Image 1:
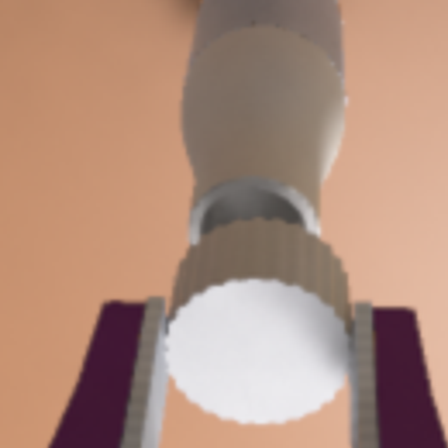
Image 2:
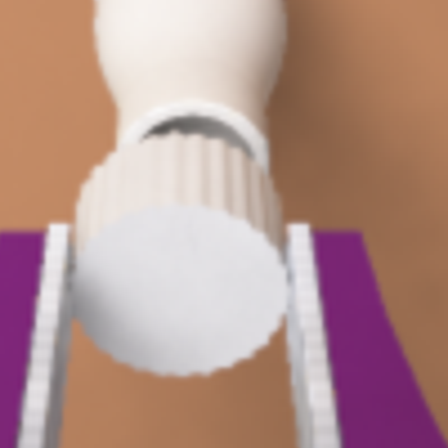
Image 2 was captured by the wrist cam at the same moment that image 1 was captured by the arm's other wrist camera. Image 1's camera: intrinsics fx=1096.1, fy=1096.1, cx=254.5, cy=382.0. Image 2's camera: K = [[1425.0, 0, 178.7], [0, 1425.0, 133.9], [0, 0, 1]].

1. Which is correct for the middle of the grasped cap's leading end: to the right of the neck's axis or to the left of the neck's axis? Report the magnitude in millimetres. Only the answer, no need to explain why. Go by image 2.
left, 1.8 mm

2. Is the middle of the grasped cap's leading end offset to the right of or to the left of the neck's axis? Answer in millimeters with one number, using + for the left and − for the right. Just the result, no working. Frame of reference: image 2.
+1.8

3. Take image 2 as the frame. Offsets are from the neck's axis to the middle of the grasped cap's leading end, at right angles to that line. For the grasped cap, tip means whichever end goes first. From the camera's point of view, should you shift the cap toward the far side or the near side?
The far side

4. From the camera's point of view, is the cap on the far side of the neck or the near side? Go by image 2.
The near side
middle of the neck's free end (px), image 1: [253, 235]
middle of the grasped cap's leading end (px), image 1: [261, 292]
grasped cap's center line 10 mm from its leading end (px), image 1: [259, 335]
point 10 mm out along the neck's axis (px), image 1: [250, 273]
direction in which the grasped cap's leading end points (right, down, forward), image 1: [0.04, -0.66, 0.75]
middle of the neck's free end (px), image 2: [192, 168]
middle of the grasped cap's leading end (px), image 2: [179, 219]
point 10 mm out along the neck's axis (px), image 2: [193, 213]
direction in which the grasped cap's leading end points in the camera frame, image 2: [0.00, -0.54, 0.84]
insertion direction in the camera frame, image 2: [0.00, -0.54, 0.84]
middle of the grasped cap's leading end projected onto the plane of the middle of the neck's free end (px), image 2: [179, 161]
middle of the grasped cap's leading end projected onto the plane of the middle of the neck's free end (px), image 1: [264, 242]

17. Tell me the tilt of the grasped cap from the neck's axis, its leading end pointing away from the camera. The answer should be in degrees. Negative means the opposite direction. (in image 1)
0

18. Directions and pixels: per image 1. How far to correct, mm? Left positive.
1.8 mm

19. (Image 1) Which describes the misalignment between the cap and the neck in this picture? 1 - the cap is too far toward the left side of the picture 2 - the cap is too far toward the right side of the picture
2
